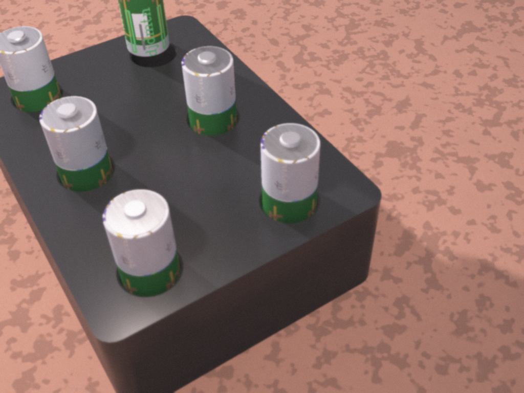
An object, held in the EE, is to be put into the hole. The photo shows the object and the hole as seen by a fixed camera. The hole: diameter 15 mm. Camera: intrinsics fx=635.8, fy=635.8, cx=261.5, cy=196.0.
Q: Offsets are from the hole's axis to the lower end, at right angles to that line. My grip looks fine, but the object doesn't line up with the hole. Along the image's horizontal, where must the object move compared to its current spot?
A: To the right of it.
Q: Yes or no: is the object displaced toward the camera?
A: No
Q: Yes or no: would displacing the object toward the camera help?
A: Yes
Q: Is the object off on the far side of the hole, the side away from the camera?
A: Yes
